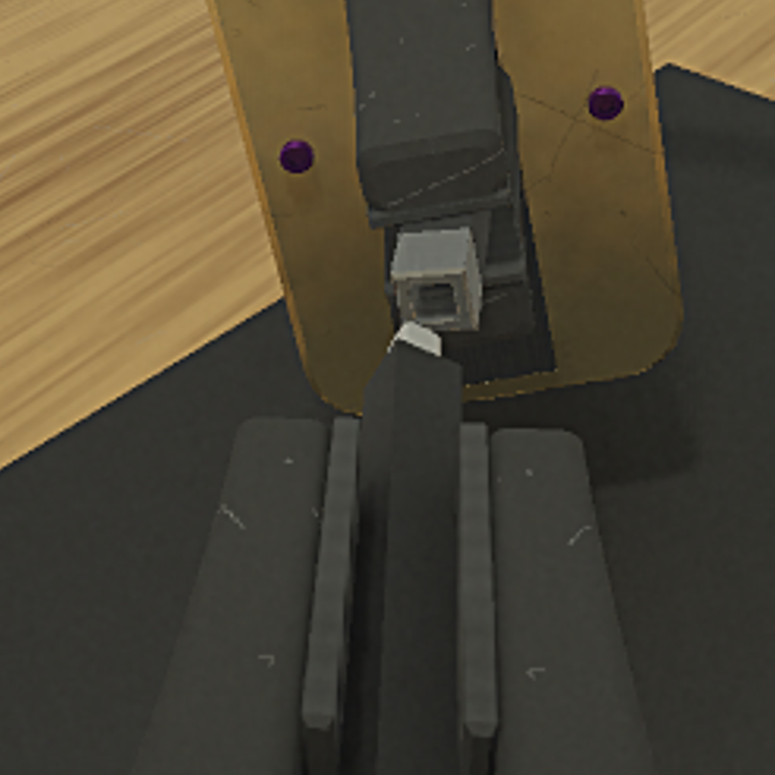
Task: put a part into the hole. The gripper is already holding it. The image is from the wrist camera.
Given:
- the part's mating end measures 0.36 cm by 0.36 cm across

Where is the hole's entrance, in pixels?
(433, 303)
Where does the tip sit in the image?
(414, 334)
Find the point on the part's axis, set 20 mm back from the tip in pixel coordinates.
(408, 506)
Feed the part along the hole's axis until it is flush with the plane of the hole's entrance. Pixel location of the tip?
(424, 280)
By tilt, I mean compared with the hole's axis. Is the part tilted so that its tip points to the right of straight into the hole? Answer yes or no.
no
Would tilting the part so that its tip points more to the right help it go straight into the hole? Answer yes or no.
yes
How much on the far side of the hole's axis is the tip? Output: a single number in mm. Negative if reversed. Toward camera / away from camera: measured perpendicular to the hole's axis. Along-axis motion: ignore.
-2
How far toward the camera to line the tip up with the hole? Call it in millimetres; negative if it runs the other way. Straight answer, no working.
-2
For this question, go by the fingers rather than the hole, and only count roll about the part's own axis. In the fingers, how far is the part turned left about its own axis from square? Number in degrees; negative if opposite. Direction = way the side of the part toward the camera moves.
-26
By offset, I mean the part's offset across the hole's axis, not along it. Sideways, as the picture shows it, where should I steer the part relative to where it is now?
Further right
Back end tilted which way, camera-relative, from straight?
Toward the camera.
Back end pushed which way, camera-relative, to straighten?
Away from the camera.
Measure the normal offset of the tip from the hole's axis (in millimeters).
3
